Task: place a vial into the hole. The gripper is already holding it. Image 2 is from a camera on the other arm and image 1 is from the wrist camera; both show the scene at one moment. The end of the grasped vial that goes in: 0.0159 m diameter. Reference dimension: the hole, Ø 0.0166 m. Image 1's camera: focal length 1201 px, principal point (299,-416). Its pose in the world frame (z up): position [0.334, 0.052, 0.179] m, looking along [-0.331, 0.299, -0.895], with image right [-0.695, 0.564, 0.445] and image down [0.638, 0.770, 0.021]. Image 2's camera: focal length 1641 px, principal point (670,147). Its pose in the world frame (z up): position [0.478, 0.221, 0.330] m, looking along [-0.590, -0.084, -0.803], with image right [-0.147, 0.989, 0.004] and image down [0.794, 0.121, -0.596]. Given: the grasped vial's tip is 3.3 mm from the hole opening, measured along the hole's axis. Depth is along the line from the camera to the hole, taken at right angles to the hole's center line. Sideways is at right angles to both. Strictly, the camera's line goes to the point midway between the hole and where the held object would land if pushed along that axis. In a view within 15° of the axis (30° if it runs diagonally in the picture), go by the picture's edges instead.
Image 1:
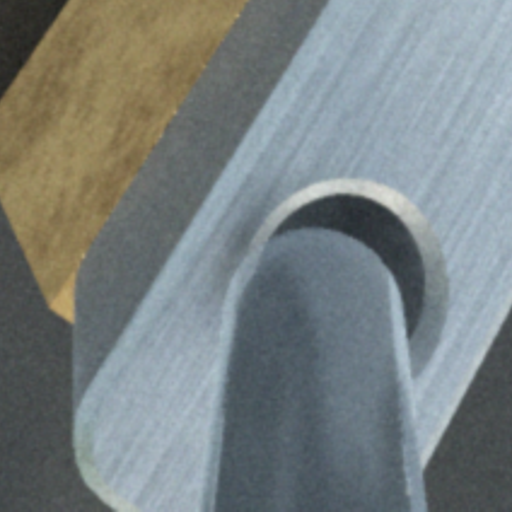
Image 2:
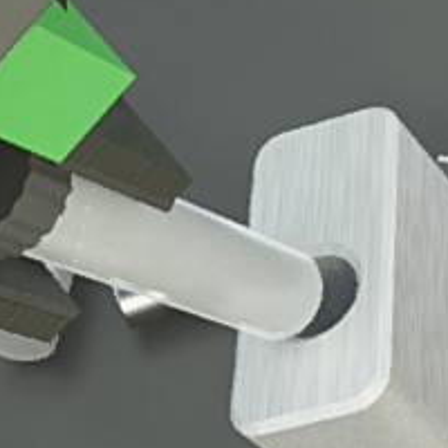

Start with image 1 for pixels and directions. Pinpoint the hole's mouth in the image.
(344,295)
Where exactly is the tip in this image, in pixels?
(313,312)
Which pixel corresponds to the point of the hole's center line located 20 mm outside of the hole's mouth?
(401,396)
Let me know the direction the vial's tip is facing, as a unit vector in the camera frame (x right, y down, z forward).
[0.02, 0.01, 1.00]
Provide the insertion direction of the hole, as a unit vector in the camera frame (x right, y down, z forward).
[-0.18, 0.19, 0.97]
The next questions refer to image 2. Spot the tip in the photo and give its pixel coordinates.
(285,295)
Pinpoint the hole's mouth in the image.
(310,291)
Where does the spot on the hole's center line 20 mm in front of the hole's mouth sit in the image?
(250,234)
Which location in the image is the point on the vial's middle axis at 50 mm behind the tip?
(93,220)
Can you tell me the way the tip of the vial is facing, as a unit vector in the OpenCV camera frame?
[0.36, 0.30, 0.88]
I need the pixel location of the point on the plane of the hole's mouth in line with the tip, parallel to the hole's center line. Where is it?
(295,304)
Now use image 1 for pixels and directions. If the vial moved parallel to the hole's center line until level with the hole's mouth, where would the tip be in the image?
(306,298)
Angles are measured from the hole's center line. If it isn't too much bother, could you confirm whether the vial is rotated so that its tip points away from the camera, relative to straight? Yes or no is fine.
No
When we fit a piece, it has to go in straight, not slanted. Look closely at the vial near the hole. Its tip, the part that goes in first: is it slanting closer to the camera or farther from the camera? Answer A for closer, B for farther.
A
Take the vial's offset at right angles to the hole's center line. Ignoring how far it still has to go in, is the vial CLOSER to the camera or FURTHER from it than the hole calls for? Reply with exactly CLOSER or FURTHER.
CLOSER
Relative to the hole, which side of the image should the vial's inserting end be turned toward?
Left
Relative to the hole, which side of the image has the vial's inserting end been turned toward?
Right
